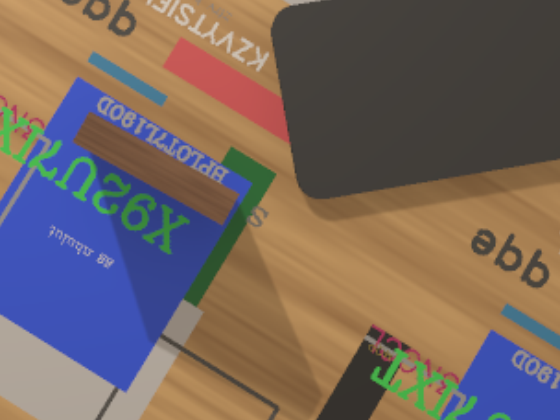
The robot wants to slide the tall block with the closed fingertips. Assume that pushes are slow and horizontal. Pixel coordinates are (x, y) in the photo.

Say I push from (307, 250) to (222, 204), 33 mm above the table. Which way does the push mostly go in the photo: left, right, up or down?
left

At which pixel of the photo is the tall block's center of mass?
(159, 170)

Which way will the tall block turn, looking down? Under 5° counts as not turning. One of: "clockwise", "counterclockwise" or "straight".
straight
